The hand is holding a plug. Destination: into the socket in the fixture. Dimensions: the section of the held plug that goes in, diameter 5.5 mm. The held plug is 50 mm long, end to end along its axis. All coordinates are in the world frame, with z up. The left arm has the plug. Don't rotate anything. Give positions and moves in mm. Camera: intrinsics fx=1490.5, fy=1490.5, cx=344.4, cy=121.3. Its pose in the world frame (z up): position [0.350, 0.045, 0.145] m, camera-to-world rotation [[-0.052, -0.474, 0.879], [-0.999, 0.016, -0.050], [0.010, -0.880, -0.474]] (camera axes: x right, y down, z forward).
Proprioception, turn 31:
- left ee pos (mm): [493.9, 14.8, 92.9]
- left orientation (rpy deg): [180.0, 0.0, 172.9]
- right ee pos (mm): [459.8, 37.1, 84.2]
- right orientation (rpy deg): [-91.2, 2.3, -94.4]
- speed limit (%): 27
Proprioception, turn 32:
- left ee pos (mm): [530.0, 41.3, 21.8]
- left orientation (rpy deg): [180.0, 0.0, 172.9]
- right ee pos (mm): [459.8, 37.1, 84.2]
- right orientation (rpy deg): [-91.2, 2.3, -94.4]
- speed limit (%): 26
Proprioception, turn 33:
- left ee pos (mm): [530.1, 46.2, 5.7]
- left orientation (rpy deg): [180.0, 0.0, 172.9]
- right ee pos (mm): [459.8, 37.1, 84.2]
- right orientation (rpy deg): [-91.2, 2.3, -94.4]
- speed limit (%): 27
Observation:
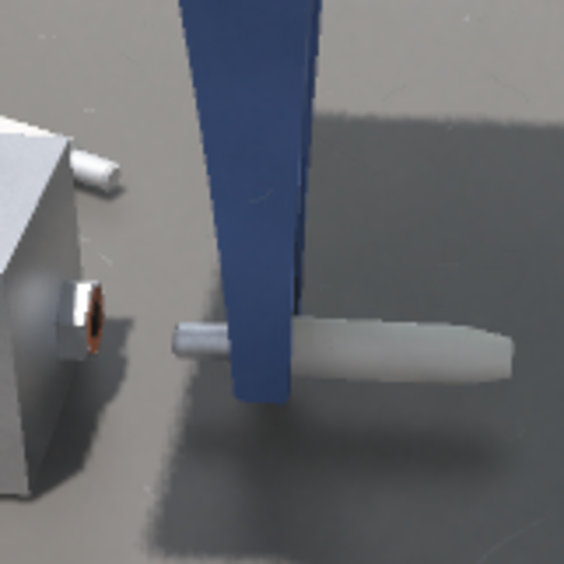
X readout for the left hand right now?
530.1

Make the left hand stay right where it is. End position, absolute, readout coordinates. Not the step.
[530.1, 46.2, 5.7]

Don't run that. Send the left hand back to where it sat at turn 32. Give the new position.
[530.0, 41.3, 21.8]
